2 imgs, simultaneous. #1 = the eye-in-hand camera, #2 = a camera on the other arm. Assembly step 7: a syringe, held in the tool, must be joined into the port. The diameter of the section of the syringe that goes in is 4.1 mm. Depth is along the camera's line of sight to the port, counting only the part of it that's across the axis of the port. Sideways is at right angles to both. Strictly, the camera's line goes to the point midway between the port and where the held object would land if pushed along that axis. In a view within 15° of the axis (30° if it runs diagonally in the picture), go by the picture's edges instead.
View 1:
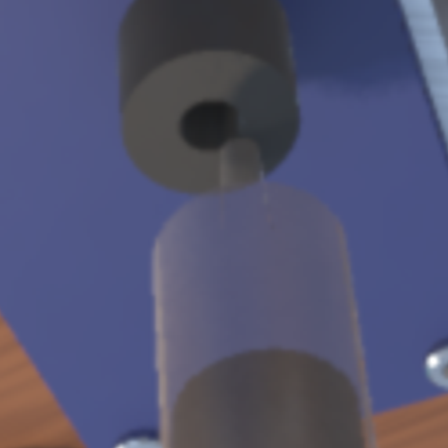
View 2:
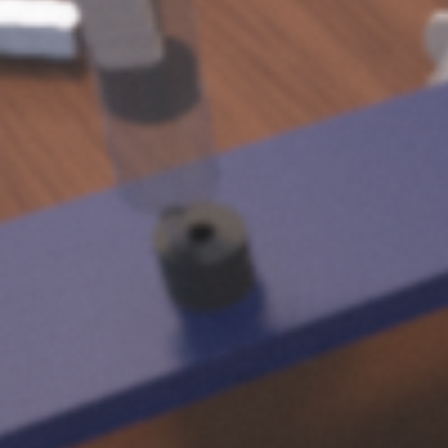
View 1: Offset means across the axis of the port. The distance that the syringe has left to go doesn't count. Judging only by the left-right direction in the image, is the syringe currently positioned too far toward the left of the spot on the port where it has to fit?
No
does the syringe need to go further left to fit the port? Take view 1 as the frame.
yes
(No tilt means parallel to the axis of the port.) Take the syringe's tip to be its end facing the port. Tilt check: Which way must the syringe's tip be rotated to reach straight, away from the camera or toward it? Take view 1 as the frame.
The tip must be rotated 2° toward the camera.
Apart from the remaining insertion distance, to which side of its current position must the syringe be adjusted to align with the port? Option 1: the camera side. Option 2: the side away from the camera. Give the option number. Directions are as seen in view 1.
1
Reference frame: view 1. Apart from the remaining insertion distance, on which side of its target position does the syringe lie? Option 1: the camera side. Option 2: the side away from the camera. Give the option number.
2
